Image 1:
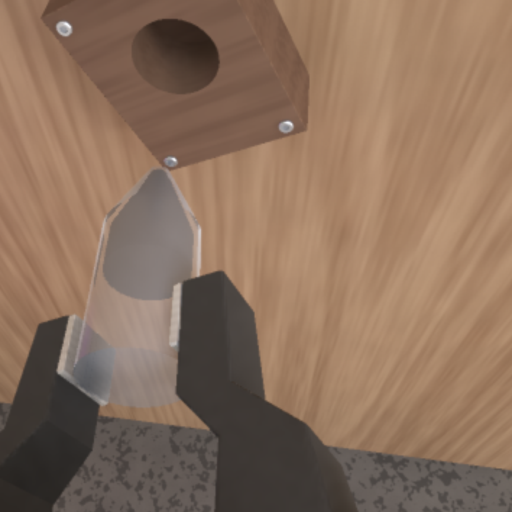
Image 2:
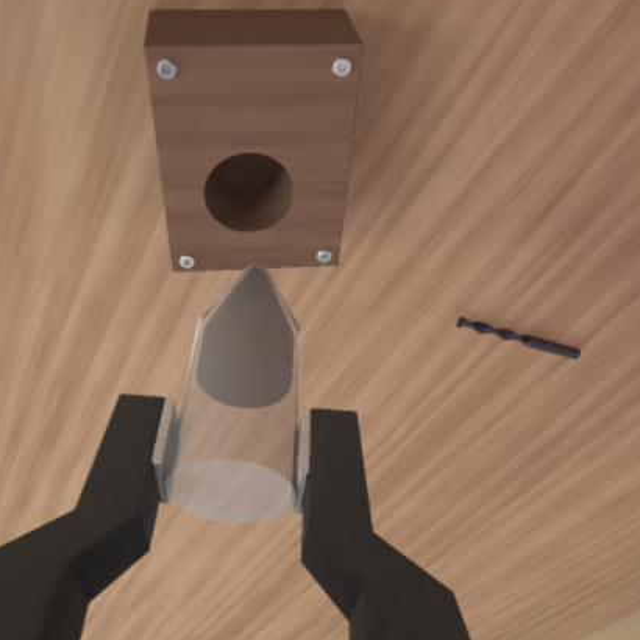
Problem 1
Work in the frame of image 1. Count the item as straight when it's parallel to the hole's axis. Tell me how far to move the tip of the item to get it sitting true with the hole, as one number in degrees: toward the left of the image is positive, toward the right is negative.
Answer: -4°
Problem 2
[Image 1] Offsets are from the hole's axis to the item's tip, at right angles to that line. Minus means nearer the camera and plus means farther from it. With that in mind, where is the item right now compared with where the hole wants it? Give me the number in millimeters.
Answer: +3 mm
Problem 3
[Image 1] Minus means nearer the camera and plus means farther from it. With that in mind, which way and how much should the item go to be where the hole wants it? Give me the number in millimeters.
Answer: -3 mm
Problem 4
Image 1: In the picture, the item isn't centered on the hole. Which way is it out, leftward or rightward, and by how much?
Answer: Rightward, 4 mm
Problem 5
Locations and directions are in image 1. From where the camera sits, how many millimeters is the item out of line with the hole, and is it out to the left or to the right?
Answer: 4 mm, to the right
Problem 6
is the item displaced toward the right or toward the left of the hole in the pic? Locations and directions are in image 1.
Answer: toward the right
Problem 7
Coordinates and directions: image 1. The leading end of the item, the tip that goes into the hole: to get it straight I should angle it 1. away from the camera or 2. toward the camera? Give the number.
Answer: 2
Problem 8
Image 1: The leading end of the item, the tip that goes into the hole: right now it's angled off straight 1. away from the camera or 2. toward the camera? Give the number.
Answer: 1
